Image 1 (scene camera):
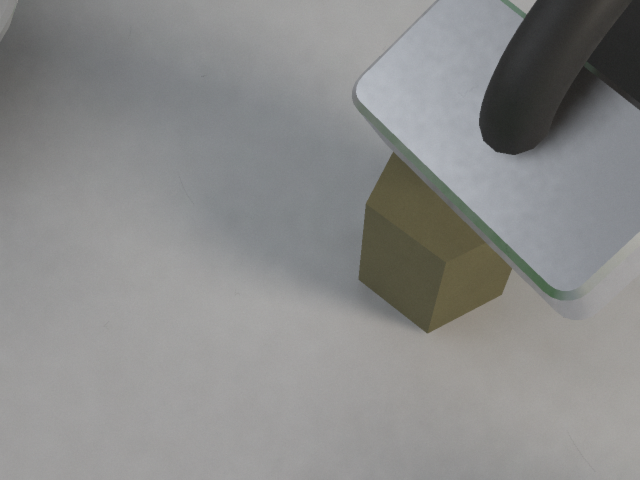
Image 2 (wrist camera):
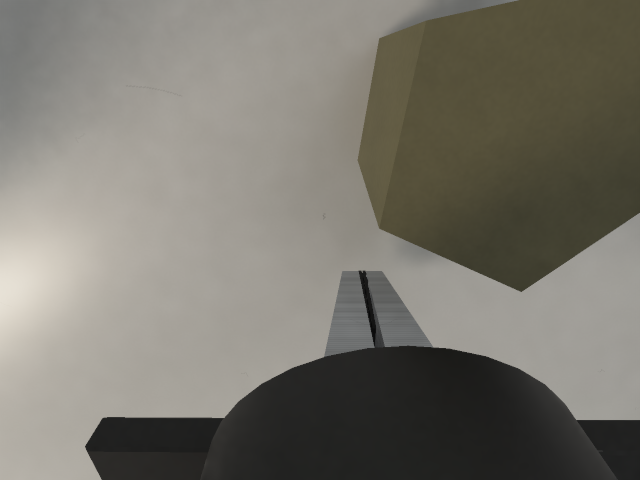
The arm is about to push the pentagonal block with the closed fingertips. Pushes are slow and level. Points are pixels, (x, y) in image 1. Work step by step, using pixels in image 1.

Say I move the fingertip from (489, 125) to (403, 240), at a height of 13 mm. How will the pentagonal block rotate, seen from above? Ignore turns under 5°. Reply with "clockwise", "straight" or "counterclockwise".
Center of mass: (439, 231)
Looking along the push, its line passes 10 mm right of the center of mass.
Pushing on the right turns it counterclockwise.
Answer: counterclockwise
